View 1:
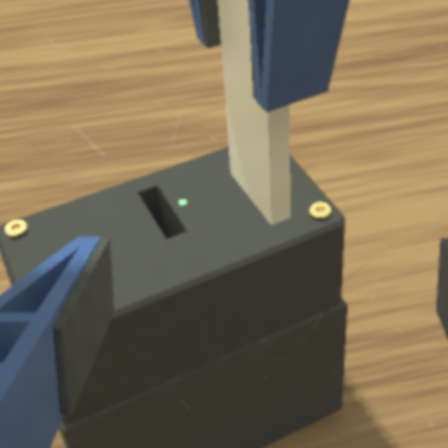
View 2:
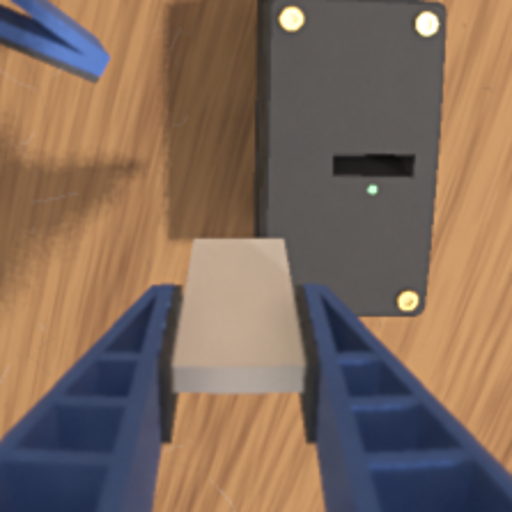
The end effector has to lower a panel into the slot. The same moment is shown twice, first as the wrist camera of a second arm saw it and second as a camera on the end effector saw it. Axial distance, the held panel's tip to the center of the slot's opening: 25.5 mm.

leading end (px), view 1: (259, 195)
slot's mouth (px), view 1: (161, 210)
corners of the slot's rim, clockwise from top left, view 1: (137, 192), (157, 185), (187, 230), (166, 238)
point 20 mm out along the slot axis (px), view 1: (152, 150)
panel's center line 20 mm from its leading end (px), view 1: (256, 121)
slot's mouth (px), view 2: (373, 165)
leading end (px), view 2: (238, 248)
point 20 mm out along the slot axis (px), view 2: (389, 186)
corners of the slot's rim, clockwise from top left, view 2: (333, 153), (414, 155), (412, 177), (332, 176)
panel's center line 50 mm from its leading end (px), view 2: (238, 357)
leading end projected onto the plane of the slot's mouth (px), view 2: (238, 213)
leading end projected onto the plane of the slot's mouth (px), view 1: (263, 275)
